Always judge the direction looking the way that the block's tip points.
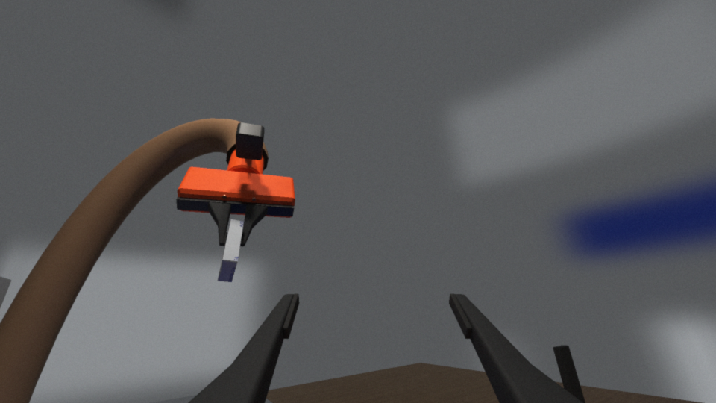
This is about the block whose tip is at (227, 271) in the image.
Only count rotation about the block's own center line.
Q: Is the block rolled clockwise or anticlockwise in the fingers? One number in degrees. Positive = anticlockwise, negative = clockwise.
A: 9
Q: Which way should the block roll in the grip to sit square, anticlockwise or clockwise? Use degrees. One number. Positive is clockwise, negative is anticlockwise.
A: 9
